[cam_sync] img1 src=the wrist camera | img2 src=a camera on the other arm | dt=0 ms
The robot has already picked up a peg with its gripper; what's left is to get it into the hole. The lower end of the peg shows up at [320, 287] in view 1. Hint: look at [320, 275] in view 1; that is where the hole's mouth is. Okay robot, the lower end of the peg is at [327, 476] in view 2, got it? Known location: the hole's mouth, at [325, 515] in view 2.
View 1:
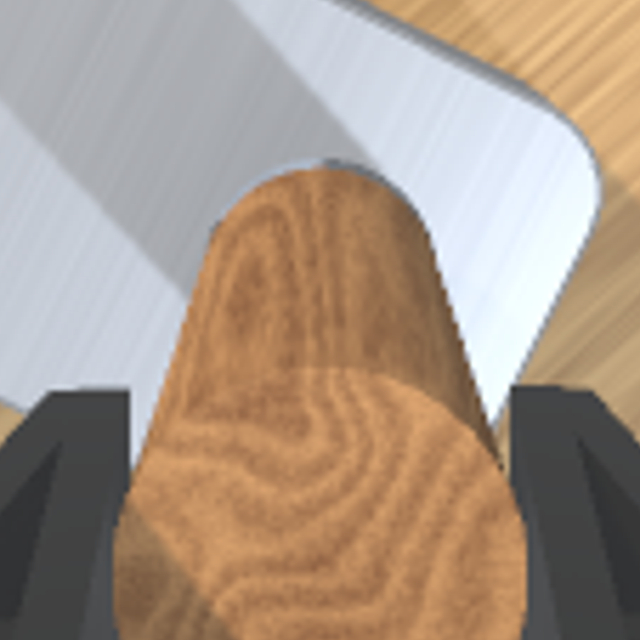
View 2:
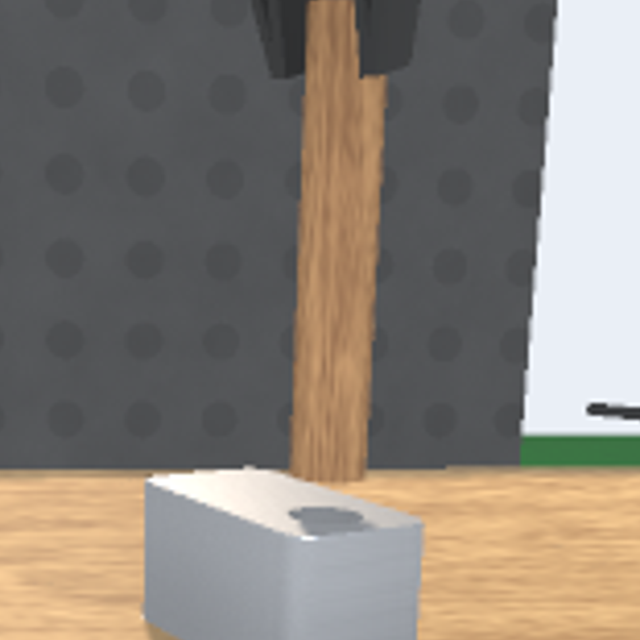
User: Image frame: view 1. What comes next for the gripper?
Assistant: It's lined up and straight, so slide it straight in.
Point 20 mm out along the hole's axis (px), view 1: [320, 308]
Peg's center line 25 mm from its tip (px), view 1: [320, 333]
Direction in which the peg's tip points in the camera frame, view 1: [-0.03, 0.03, 1.00]
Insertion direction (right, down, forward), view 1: [-0.03, 0.03, 1.00]
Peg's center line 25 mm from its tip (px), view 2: [332, 366]
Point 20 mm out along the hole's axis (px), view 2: [329, 428]
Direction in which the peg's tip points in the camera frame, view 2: [-0.03, 0.96, 0.26]
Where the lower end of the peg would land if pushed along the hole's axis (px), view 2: [325, 515]
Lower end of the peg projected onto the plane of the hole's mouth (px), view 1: [320, 273]

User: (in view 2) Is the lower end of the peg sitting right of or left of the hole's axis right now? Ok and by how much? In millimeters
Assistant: 0.1 mm right

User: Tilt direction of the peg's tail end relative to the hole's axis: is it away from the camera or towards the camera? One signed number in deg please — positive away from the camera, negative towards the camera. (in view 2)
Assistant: 0
